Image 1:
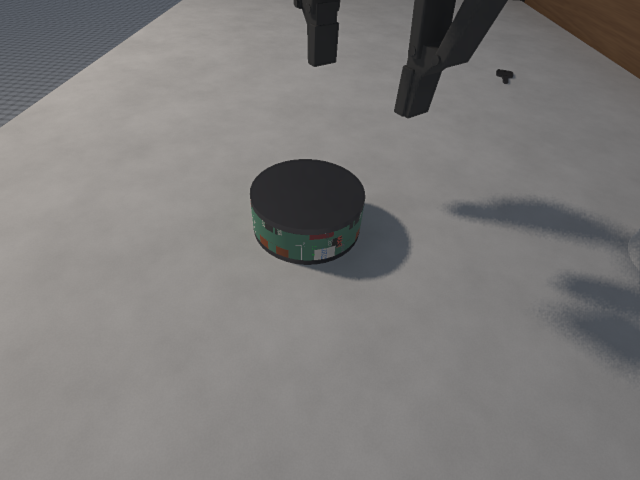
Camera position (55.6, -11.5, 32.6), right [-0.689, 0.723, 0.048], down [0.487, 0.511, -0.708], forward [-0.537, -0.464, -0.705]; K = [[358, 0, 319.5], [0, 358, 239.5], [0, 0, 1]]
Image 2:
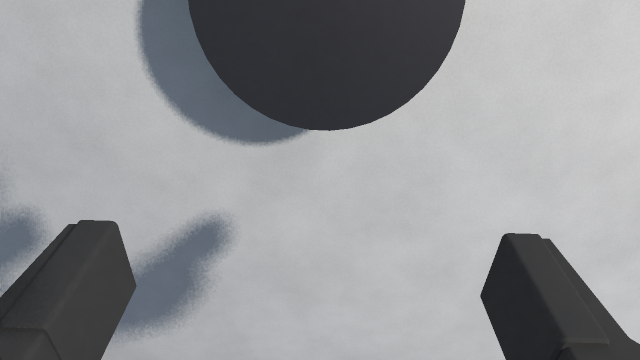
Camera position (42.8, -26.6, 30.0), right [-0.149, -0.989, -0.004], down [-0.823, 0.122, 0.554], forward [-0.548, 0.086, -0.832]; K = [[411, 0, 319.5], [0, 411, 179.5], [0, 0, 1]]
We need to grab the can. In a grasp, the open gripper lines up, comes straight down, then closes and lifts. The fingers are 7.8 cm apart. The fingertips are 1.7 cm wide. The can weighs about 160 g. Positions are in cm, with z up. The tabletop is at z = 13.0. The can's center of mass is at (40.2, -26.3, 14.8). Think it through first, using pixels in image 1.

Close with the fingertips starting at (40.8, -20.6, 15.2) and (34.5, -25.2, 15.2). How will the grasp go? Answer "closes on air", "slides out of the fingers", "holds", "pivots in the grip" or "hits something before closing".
Open fingertips: (361, 246) and (365, 180)
Their height above the table: 2.2 cm
Way in: clear.
The fingers overlap it by 1.3 cm from their tips.
They meet a corner or a slope.
That's too steep for friction to hold.
Answer: slides out of the fingers
